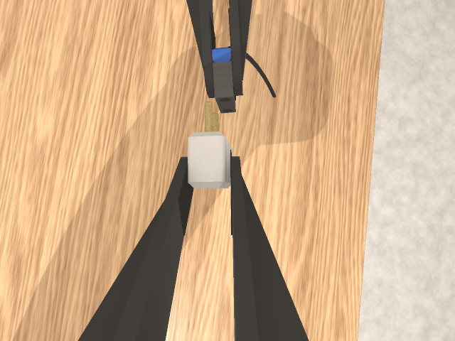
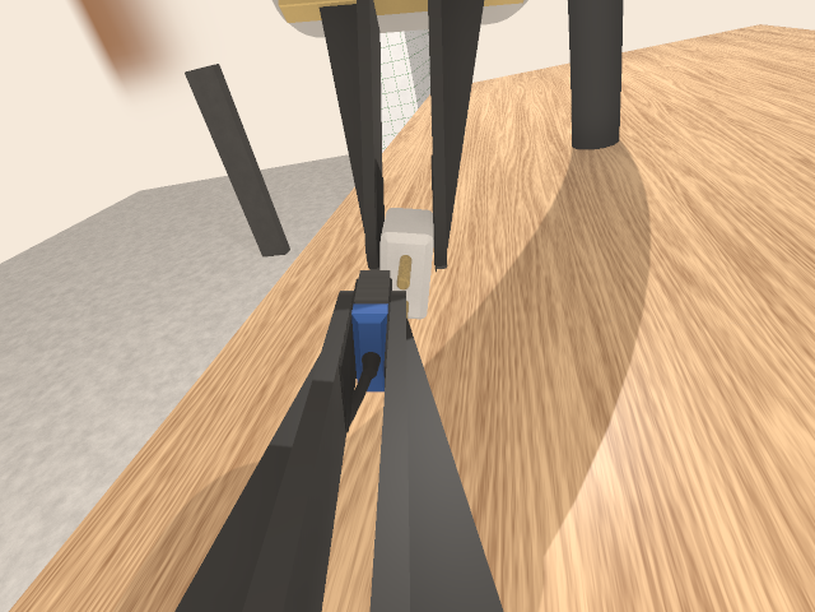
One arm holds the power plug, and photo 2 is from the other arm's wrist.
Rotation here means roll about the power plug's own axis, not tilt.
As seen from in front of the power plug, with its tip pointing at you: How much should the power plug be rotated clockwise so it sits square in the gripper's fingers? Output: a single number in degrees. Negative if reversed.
-7
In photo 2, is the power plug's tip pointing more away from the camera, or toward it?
Toward
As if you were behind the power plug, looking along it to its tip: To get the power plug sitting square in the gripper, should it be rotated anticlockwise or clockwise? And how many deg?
Clockwise, 7°
